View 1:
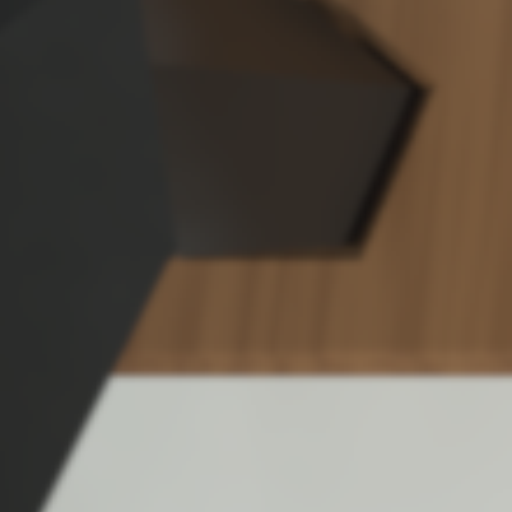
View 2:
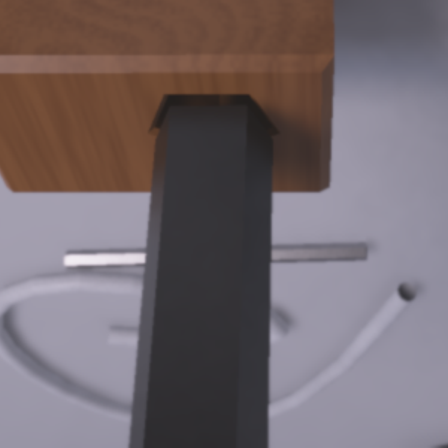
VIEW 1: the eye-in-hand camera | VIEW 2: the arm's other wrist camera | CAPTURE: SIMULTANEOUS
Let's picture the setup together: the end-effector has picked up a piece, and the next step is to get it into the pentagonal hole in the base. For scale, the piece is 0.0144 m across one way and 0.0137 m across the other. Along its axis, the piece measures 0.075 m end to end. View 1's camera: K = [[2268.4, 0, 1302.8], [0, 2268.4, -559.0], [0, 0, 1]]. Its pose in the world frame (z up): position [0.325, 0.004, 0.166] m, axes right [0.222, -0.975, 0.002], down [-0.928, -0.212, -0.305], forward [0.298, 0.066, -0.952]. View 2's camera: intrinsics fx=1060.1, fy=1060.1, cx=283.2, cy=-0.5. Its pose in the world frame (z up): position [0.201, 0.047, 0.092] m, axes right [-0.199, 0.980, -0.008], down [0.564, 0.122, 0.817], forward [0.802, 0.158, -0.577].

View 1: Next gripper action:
It's lined up and straight, so push it straight in.
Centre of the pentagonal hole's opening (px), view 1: (288, 130)
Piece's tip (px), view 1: (278, 130)
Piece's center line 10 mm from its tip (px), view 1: (196, 127)
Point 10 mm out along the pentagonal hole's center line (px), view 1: (207, 127)
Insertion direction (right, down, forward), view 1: [0.00, 0.31, 0.95]
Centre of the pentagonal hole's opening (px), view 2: (212, 123)
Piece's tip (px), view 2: (212, 130)
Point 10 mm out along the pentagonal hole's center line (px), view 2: (208, 199)
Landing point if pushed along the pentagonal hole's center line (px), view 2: (213, 123)
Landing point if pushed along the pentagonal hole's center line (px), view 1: (286, 131)
